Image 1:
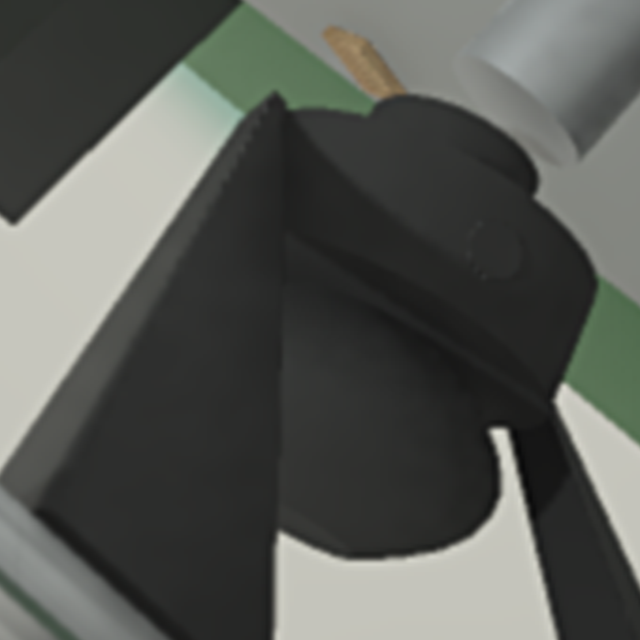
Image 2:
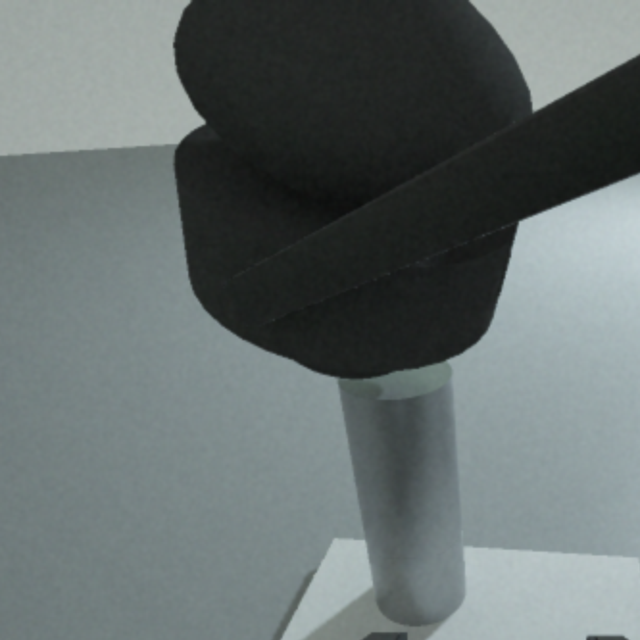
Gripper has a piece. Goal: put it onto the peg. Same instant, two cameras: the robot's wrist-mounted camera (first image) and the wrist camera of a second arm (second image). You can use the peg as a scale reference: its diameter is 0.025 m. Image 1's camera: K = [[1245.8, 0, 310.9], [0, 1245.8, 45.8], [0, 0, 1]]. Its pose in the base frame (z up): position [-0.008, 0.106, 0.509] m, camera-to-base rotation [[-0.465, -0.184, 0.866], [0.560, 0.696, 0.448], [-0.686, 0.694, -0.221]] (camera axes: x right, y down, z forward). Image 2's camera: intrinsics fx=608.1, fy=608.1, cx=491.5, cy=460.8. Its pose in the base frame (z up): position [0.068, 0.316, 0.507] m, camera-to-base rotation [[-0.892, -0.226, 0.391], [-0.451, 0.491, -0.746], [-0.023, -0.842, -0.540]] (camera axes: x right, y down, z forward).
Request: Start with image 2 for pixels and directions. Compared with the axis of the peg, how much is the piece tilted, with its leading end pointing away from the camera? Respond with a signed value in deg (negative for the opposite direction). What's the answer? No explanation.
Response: 16.1
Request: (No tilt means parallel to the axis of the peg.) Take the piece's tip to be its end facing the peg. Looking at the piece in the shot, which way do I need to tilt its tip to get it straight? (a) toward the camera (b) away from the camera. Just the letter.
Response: a
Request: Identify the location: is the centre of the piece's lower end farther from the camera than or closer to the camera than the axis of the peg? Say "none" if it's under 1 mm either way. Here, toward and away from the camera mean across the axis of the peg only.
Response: Farther
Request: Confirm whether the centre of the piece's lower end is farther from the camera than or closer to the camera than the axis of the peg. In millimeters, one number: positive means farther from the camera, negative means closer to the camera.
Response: 4
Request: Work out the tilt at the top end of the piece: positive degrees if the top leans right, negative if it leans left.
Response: +11.3°
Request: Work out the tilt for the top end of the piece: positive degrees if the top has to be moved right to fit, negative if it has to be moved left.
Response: -11.3°
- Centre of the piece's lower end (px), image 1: (454, 148)
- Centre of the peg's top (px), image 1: (514, 112)
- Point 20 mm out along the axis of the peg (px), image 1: (428, 205)
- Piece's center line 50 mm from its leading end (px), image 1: (315, 432)
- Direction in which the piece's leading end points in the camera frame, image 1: [0.45, -0.77, 0.45]
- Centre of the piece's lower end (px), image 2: (347, 335)
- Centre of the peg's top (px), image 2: (395, 374)
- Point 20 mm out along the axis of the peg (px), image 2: (384, 282)
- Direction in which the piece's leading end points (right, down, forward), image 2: [-0.23, 0.68, 0.70]
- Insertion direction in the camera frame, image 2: [0.02, 0.84, 0.54]
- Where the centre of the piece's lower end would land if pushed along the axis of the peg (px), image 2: (353, 372)
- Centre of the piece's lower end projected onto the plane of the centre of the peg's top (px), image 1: (488, 111)
